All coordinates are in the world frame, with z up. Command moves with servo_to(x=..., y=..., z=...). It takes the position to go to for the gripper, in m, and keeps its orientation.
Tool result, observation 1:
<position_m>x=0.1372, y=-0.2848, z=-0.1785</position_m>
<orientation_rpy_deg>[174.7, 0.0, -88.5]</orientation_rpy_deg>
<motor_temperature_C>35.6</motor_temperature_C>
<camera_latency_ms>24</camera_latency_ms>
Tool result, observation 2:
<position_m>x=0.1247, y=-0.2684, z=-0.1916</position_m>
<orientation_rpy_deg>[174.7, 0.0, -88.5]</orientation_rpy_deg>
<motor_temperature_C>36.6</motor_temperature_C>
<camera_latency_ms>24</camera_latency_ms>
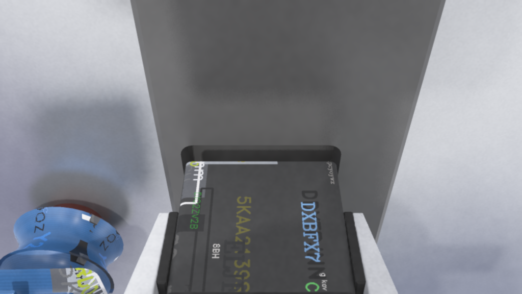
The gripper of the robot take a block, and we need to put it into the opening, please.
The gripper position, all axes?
x=0.1247, y=-0.2684, z=-0.1916
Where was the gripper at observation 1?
x=0.1372, y=-0.2848, z=-0.1785
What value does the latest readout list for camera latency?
24 ms
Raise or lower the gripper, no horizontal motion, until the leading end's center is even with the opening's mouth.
servo_to(x=0.1247, y=-0.2684, z=-0.1958)
